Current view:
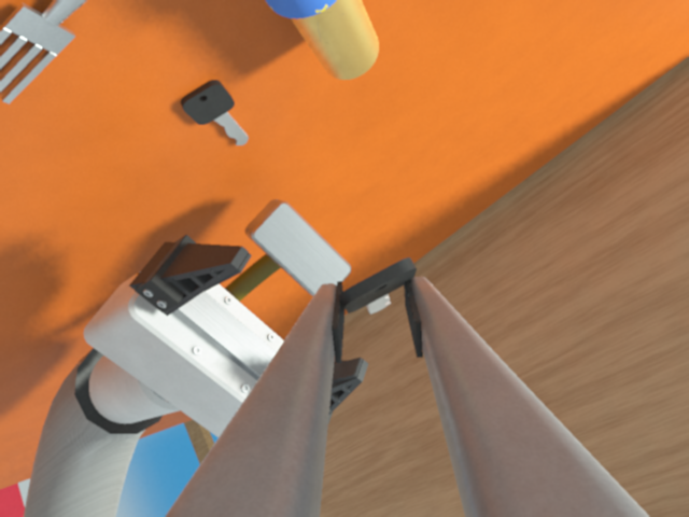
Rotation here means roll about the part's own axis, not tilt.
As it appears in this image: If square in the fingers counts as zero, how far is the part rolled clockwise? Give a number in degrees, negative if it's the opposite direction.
-24
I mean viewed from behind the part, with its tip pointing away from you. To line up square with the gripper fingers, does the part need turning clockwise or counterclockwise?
clockwise
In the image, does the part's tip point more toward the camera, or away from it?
away
